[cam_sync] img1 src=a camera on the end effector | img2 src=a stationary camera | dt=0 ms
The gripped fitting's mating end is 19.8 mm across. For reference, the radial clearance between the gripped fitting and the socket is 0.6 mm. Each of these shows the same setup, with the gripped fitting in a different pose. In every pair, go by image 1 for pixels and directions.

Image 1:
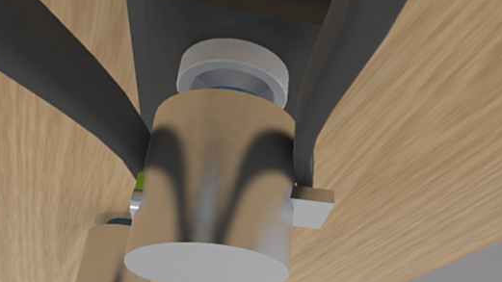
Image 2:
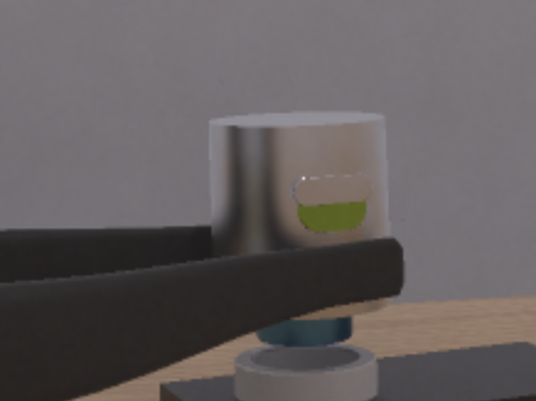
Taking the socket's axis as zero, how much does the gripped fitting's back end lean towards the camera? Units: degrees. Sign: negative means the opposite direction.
0
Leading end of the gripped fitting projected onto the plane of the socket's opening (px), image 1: (233, 95)
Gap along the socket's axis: 4.0 mm

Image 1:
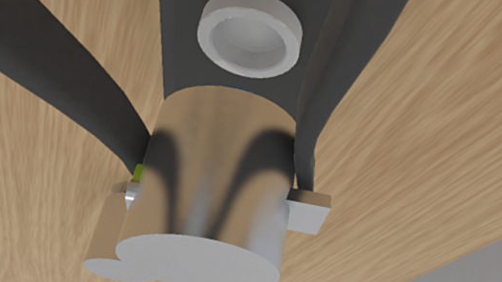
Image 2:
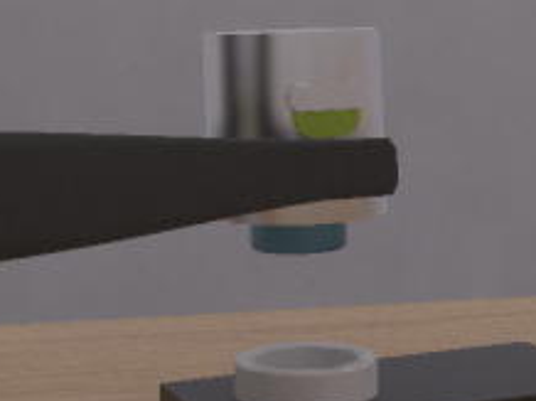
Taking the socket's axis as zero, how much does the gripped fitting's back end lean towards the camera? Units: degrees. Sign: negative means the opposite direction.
0
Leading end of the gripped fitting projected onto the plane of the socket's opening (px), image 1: (250, 45)
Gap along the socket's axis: 21.7 mm

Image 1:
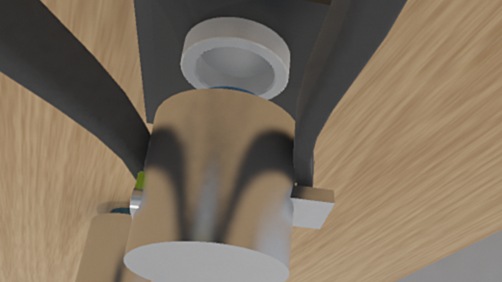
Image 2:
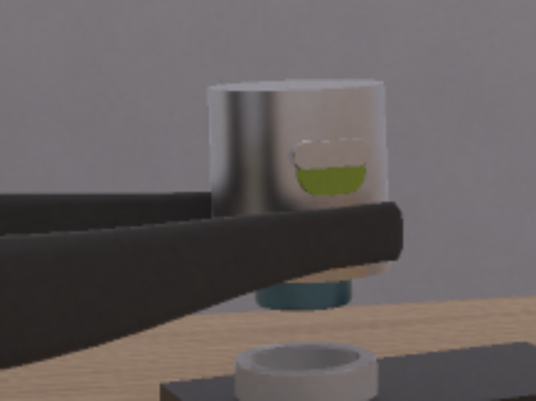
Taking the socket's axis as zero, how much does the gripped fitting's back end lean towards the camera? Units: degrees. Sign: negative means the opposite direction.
0
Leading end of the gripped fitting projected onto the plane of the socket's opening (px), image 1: (236, 74)
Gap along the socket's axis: 10.8 mm
